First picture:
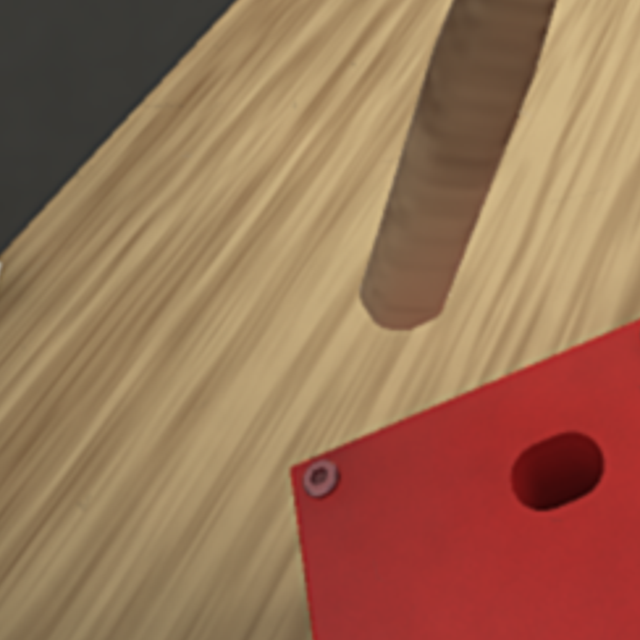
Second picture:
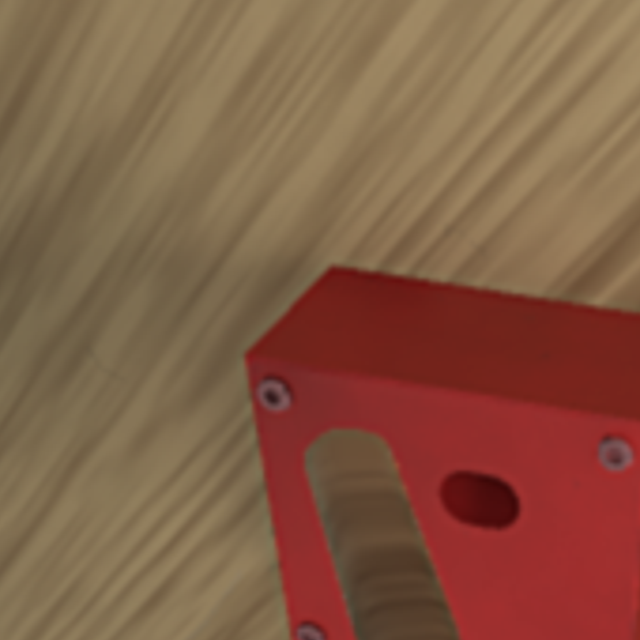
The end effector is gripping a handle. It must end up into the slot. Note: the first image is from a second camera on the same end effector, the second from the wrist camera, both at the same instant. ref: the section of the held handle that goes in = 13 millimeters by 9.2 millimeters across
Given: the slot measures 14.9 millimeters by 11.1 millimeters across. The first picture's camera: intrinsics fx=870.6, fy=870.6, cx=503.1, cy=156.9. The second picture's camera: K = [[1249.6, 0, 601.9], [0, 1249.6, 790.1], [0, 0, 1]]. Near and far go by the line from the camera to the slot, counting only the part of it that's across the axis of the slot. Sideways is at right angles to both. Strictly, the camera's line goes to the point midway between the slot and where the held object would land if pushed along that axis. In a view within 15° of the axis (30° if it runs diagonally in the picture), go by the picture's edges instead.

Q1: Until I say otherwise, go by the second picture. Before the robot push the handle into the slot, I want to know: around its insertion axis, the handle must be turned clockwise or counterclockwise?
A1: Counterclockwise
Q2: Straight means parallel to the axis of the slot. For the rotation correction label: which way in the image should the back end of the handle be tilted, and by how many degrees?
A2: Left, 28°
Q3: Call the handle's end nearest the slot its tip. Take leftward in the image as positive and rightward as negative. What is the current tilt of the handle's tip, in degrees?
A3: 28°
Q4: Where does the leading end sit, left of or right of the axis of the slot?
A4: Left
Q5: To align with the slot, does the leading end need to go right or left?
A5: Right
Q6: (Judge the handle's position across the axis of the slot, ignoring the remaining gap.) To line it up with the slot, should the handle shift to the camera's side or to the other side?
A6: the other side
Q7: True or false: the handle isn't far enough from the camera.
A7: True
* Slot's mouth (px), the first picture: [557, 470]
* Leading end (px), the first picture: [396, 315]
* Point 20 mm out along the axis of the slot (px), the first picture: [528, 404]
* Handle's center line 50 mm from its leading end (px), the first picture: [493, 36]
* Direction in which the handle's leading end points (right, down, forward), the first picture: [-0.30, 0.77, 0.57]
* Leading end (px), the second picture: [343, 445]
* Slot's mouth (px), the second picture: [479, 500]
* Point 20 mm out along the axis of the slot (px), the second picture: [442, 565]
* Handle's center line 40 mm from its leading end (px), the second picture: [398, 609]
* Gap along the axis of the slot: 23 mm
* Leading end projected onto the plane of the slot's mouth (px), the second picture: [396, 375]
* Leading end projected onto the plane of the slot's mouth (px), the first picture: [439, 393]
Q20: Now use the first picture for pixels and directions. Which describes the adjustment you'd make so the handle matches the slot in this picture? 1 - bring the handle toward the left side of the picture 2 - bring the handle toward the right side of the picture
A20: 2
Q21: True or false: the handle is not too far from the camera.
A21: False
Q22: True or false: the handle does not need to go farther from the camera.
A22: True
